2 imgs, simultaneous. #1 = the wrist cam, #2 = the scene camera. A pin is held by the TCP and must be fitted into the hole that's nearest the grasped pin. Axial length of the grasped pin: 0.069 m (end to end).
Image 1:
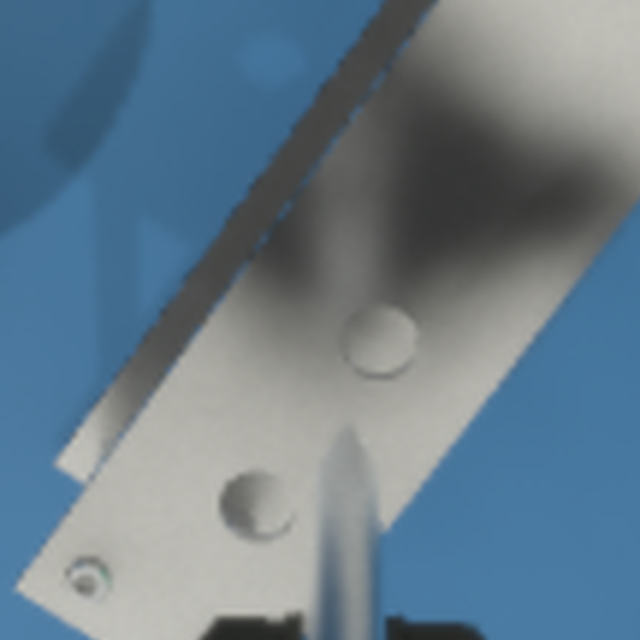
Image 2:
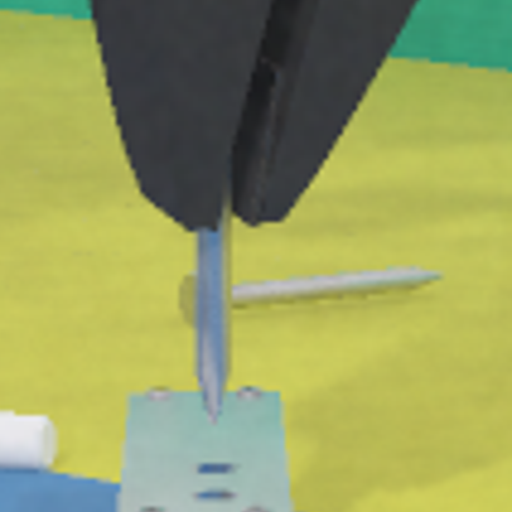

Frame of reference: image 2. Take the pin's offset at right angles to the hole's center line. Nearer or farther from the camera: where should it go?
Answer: farther
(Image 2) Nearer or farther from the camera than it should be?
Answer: nearer
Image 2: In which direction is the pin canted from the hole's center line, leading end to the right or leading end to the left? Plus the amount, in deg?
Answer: Left, 1 degree
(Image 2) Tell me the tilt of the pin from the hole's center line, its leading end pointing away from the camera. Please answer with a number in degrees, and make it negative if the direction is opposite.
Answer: 1
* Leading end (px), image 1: x=347, y=426
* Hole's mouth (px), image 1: x=379, y=343
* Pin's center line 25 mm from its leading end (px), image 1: x=345, y=592
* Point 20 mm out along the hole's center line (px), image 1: x=382, y=449
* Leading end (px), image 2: x=213, y=424
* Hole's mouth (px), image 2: x=214, y=468
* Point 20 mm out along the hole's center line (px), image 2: x=212, y=347
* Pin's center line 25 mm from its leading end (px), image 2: x=212, y=271
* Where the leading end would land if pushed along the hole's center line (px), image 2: x=214, y=475
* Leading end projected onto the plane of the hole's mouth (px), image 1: x=348, y=383
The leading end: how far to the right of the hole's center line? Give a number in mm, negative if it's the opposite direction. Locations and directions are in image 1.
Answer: -3.1
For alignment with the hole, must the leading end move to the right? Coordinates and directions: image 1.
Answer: Yes
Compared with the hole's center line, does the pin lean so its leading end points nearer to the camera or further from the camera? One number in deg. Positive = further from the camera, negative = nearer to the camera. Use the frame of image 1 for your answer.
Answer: -2
